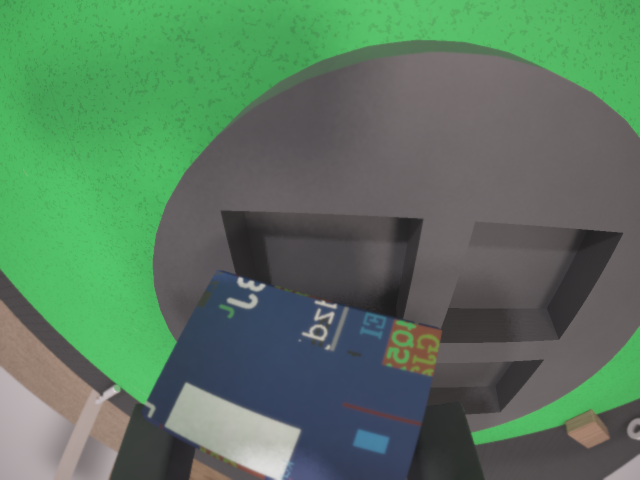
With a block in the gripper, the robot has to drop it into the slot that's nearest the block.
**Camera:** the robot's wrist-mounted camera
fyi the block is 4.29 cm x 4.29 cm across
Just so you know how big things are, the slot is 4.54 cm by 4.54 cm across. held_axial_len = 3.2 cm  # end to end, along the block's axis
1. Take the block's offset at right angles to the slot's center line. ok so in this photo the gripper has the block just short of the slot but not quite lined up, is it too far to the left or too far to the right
too far to the right

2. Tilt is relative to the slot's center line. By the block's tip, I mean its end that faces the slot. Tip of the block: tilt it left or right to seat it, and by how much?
Left by 12°

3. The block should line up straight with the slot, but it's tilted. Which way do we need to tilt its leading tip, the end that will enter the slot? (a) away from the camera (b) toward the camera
a

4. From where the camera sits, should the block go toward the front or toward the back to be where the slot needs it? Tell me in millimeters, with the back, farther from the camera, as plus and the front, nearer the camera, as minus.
-0.8 mm
